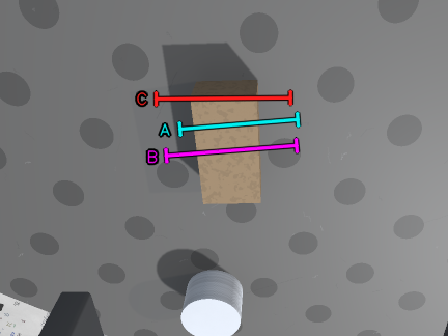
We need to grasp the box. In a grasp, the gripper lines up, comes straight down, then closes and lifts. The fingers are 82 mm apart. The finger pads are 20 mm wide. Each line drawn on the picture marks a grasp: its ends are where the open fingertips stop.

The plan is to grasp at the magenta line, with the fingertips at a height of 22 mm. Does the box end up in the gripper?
Yes.
